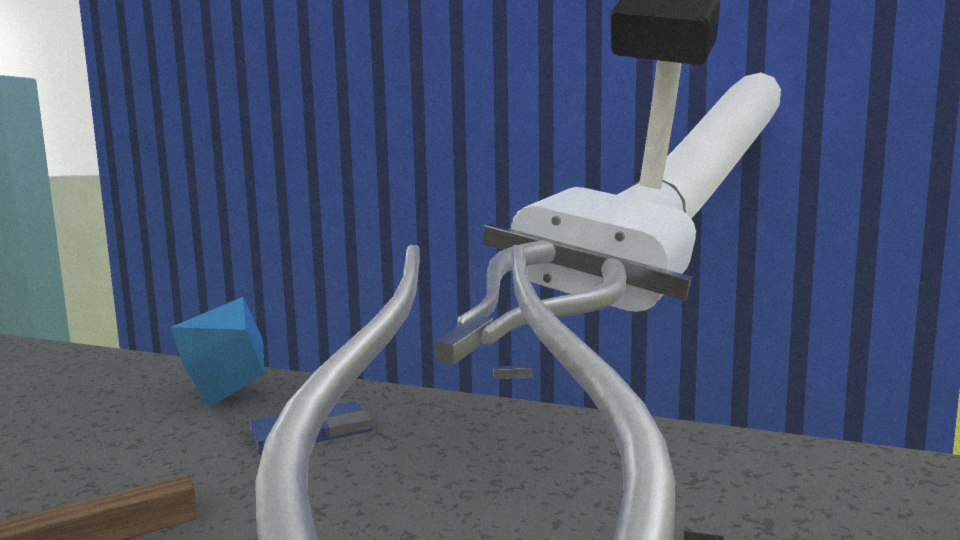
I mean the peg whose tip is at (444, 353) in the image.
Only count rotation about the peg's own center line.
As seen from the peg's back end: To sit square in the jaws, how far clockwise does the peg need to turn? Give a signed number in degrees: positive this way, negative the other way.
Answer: -7
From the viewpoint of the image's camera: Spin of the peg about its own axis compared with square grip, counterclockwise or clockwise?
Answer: Counterclockwise
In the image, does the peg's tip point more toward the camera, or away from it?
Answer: Toward
